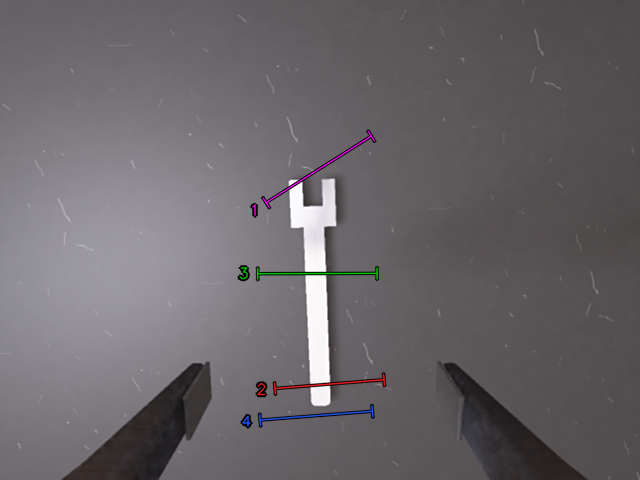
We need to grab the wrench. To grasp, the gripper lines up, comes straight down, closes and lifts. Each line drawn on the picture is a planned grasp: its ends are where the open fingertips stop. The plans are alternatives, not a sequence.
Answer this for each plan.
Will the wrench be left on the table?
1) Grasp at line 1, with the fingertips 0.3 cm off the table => Yes.
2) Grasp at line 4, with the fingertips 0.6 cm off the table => Yes.
